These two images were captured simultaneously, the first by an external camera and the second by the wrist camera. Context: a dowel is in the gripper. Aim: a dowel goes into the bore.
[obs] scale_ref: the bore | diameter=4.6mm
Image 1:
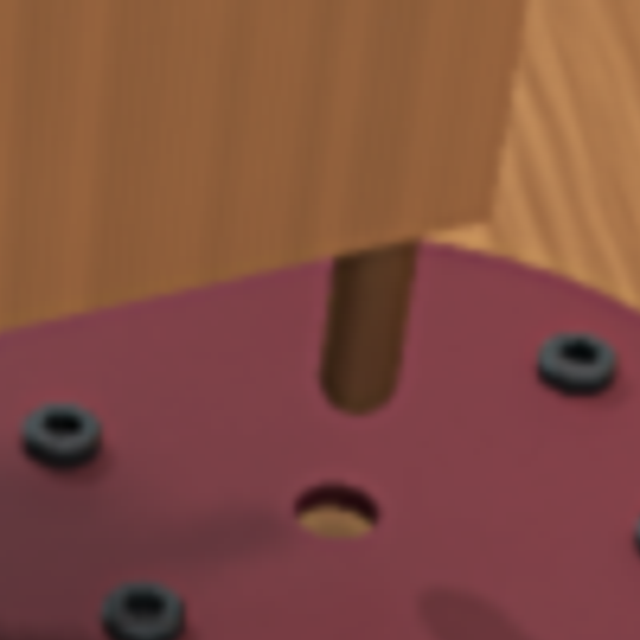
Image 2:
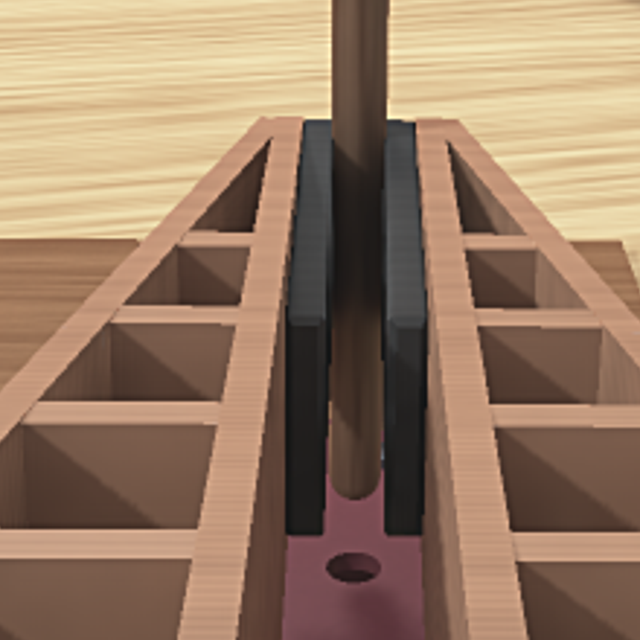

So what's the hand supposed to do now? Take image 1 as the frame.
It's lined up and straight, so push it straight in.
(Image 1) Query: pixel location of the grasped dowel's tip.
(354, 406)
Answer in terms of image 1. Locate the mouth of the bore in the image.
(337, 510)
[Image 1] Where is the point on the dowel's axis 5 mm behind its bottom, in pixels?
(365, 327)
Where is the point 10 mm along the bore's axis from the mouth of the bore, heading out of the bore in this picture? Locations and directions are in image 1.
(358, 355)
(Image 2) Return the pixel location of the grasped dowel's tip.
(354, 496)
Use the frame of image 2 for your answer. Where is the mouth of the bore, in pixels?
(353, 567)
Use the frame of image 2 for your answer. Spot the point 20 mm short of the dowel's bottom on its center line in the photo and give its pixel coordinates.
(357, 275)
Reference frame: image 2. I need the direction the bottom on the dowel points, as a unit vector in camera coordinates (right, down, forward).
[-0.02, 0.93, 0.35]
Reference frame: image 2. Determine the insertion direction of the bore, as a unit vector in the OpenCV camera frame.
[-0.02, 0.93, 0.35]
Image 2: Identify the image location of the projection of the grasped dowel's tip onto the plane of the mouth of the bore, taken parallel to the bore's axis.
(354, 566)
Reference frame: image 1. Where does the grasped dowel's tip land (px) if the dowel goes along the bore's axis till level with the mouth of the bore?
(339, 510)
